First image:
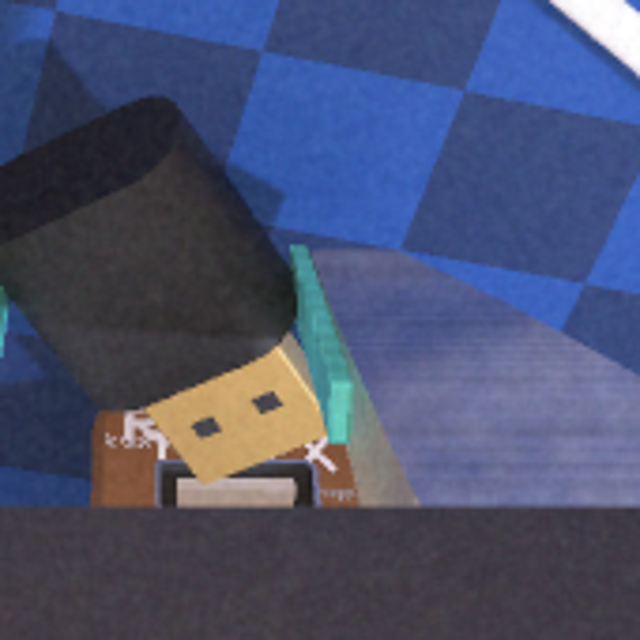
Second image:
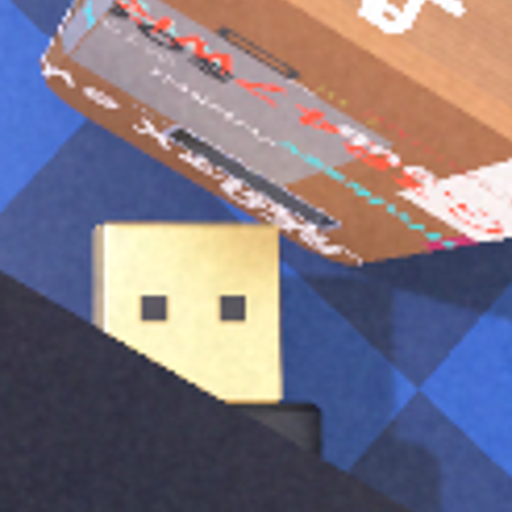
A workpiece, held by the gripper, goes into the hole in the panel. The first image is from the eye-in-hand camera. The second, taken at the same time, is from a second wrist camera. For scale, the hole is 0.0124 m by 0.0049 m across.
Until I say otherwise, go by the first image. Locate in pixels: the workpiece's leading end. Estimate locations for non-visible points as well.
(268, 440)

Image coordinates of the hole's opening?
(236, 485)

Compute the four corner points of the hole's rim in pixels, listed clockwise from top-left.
(159, 462), (310, 463), (315, 508), (160, 507)

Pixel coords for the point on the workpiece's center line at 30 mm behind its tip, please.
(74, 177)

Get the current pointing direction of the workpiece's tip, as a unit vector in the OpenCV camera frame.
[0.50, 0.70, 0.50]

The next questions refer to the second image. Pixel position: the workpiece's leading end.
(186, 225)

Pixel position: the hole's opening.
(251, 178)

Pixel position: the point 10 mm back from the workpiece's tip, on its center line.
(187, 373)

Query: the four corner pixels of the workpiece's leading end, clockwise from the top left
(93, 227), (103, 221), (280, 223), (265, 228)

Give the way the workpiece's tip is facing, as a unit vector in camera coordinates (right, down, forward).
[-0.01, -1.00, 0.02]

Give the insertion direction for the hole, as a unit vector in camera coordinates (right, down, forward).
[0.49, -0.87, 0.11]

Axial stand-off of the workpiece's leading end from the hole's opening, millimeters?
5 mm

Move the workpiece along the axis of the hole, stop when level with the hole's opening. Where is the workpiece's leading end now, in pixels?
(222, 161)

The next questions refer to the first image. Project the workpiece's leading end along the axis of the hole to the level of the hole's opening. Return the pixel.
(265, 484)

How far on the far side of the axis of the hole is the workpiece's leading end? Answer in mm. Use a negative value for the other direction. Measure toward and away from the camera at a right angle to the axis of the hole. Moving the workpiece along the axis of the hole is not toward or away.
0

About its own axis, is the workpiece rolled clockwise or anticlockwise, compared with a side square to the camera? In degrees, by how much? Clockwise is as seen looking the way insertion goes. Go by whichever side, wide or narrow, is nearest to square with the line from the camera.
Clockwise, 22 deg

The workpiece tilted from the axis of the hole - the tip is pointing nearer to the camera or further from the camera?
Further

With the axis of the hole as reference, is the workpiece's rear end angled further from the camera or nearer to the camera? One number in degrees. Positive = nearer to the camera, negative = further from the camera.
4

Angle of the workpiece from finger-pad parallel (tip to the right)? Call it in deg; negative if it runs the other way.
30

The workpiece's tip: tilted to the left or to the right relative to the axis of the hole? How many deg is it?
Right, 30 deg

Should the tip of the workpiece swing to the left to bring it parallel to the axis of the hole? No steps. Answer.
Yes

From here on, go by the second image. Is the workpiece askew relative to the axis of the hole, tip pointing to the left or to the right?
Left

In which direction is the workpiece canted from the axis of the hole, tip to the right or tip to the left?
Left

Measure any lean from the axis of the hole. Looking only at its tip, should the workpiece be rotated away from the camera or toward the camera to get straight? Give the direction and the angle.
Away from the camera, 5°

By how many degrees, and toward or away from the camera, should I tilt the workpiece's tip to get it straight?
5 degrees, away from the camera.
